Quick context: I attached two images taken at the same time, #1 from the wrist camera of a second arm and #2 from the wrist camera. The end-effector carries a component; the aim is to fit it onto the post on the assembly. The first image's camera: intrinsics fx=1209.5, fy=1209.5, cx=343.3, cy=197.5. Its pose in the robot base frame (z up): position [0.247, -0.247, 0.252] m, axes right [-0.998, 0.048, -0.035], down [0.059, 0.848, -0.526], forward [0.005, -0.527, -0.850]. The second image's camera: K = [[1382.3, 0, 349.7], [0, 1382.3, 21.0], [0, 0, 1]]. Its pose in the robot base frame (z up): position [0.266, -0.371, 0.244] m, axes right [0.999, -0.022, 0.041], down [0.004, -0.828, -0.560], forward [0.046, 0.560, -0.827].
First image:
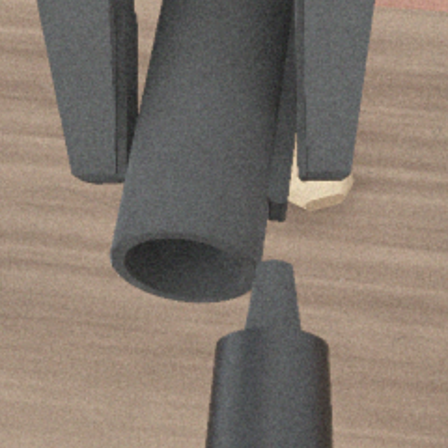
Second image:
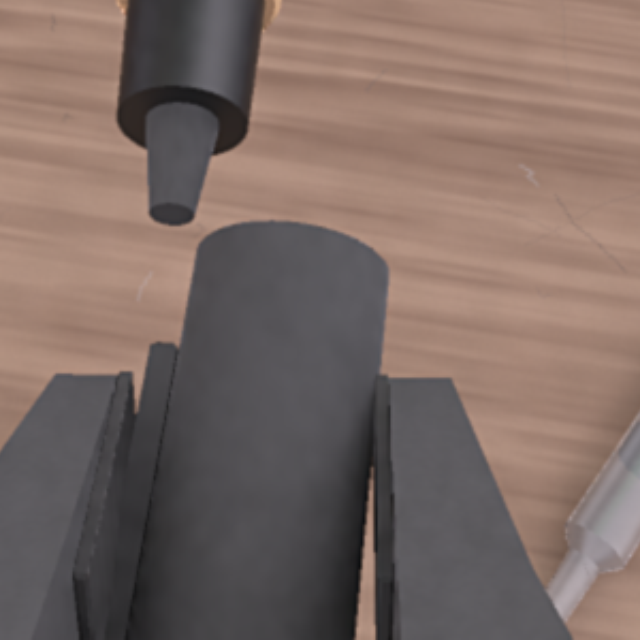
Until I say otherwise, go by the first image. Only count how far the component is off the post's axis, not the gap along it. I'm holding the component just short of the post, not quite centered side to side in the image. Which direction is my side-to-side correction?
Rightward.
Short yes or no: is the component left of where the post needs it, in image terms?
Yes
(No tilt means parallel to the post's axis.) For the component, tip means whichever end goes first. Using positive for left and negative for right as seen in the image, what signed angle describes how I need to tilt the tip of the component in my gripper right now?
-5°
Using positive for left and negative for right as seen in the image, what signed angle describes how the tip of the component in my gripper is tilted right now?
5°
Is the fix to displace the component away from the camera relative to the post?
No
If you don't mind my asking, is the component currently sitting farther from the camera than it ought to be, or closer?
farther
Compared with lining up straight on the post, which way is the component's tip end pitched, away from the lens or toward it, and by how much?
Toward the lens, 3°
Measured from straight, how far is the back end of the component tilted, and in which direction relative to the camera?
3°, away from the camera
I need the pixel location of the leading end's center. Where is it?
(184, 269)
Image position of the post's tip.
(274, 267)
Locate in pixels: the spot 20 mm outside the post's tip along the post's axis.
(279, 120)
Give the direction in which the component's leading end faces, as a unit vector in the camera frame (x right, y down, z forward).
[-0.08, 0.84, -0.53]
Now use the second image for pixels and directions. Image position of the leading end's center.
(293, 262)
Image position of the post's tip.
(171, 214)
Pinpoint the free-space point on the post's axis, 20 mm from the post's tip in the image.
(146, 426)
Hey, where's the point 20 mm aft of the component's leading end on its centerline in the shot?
(263, 478)
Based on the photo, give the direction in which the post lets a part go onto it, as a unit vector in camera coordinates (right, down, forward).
[0.03, -0.79, 0.61]
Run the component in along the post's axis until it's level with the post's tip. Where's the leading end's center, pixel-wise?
(294, 242)
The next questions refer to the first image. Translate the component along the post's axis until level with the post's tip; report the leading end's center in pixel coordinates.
(183, 284)
